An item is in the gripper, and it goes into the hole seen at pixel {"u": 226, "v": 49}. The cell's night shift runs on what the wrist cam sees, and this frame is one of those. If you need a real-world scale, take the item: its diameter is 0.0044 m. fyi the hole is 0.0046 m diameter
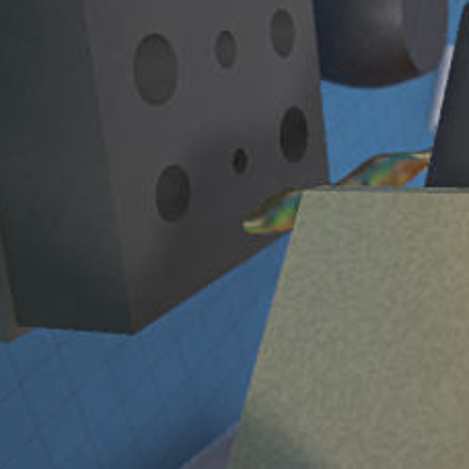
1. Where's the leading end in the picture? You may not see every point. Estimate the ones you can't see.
(250, 223)
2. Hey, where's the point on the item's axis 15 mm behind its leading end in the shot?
(375, 177)
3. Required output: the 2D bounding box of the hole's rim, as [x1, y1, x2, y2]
[215, 30, 236, 68]
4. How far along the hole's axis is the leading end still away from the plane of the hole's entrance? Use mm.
8.2 mm
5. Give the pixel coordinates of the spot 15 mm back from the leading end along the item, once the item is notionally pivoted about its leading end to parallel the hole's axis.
(375, 228)
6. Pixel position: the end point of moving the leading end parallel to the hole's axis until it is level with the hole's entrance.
(186, 221)
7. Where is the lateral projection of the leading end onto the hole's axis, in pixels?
(287, 48)
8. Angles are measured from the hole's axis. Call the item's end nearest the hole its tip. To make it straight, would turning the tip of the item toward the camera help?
No
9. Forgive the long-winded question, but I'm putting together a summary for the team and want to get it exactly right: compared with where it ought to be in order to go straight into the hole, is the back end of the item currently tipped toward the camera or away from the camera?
Away
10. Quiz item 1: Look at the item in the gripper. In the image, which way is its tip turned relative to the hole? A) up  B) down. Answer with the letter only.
B
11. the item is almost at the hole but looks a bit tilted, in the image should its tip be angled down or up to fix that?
its tip should be angled up.
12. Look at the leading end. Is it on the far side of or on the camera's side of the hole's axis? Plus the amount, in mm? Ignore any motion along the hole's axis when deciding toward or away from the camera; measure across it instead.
7.8 mm to the camera's side
